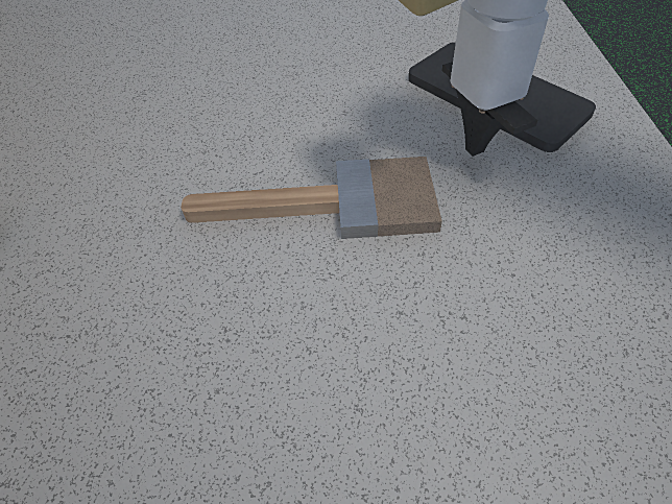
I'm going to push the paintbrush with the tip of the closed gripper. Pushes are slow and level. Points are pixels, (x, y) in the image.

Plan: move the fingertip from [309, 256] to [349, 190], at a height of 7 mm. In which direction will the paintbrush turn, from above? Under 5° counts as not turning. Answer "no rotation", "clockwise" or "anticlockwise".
no rotation
